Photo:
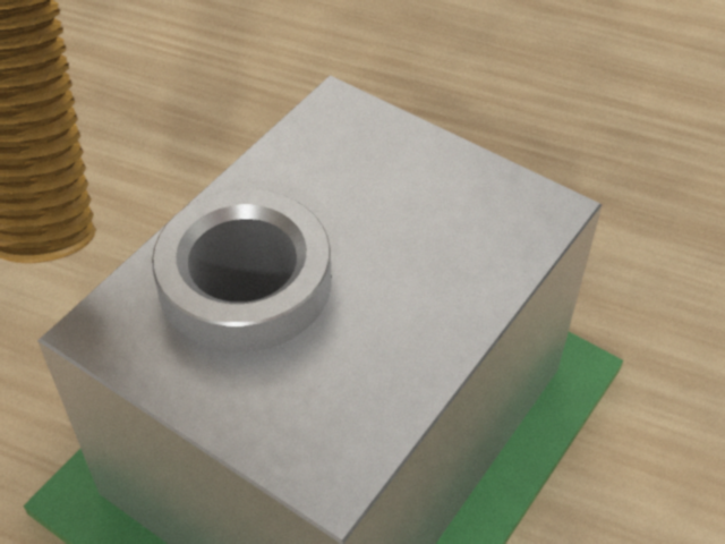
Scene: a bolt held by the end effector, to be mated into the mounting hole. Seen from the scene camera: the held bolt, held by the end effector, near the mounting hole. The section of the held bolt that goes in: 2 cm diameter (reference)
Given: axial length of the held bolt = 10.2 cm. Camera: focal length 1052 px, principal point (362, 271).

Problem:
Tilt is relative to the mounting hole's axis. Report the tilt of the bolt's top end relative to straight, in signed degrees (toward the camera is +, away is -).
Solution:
-22°
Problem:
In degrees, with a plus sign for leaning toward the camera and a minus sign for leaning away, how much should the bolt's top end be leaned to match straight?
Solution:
+22°
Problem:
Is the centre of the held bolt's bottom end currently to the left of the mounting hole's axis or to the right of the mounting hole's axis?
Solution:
left
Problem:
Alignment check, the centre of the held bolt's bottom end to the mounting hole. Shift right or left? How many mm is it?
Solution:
right, 35.5 mm
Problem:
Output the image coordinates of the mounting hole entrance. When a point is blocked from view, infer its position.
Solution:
(241, 252)
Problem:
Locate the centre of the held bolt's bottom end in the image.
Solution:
(43, 241)
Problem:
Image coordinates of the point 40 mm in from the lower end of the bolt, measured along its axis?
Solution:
(4, 30)
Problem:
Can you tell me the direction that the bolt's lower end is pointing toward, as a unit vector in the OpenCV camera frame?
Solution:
[0.02, 0.88, 0.47]
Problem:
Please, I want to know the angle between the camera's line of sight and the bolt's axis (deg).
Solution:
65°
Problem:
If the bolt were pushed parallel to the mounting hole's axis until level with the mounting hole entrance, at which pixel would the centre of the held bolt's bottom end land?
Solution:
(49, 257)
